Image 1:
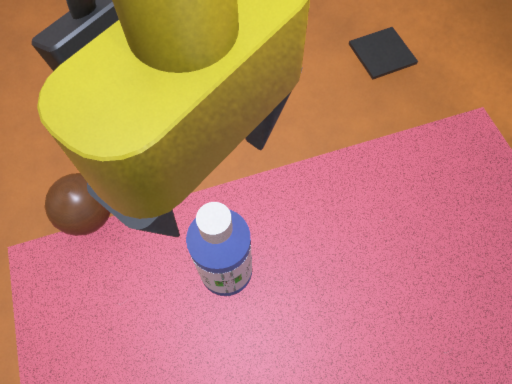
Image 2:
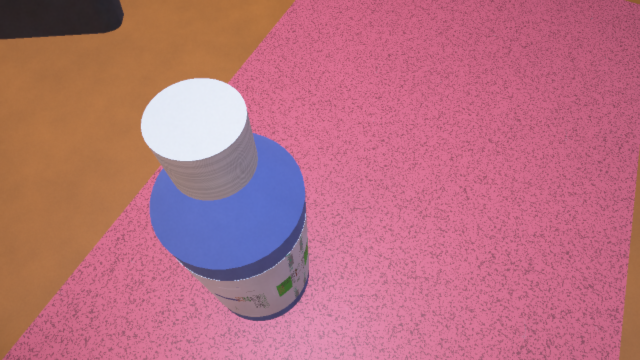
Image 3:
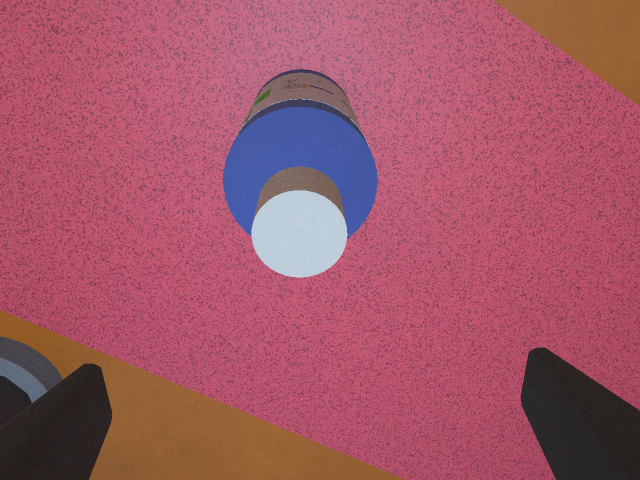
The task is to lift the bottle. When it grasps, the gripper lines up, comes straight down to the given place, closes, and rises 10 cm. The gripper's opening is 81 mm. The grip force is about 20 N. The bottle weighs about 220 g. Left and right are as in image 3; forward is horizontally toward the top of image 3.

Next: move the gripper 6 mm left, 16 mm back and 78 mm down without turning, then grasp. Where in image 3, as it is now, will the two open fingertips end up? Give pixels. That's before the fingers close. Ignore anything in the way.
(174, 271) and (411, 263)

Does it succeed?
No

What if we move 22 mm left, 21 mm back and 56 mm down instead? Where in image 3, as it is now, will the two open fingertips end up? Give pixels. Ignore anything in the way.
(110, 320) and (374, 311)

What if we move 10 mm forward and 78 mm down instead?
(185, 200) and (436, 192)

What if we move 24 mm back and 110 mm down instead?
(211, 250) and (410, 243)

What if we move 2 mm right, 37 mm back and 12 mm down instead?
(159, 475) and (489, 462)

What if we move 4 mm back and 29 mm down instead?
(150, 323) and (477, 312)

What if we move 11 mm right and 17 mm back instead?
(175, 452) and (563, 437)

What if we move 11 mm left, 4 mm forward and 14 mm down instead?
(73, 332) and (451, 319)
